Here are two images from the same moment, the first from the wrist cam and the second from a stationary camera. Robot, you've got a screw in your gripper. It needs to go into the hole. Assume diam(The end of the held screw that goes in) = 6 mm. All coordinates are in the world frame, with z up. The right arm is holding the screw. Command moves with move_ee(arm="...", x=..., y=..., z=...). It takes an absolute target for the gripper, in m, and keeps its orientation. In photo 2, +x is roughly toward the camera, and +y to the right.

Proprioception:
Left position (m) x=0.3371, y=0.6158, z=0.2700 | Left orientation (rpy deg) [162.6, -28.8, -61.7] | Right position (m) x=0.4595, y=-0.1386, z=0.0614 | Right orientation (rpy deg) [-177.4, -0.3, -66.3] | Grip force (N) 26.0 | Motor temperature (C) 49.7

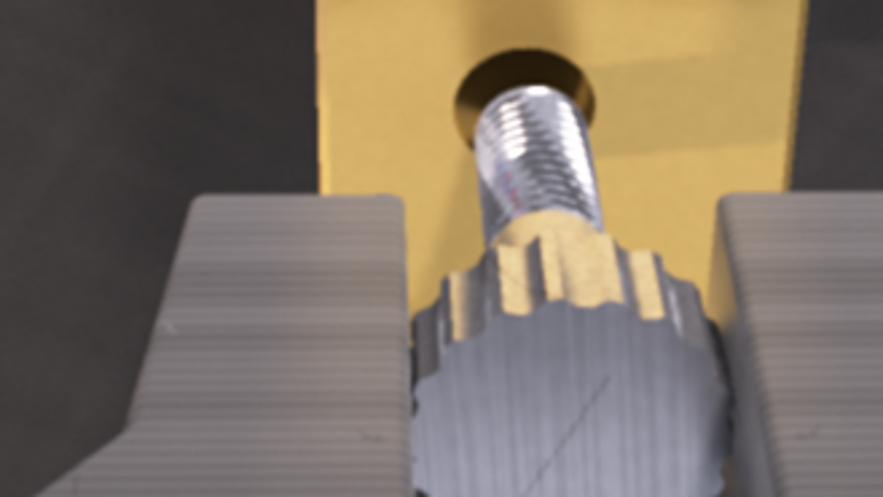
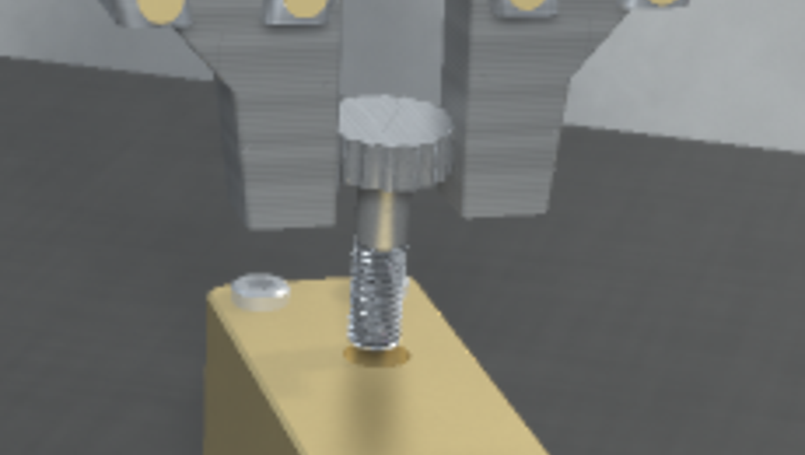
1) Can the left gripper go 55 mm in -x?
move_ee(arm="left", x=0.2821, y=0.6158, z=0.2700)
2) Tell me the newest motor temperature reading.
49.7 C
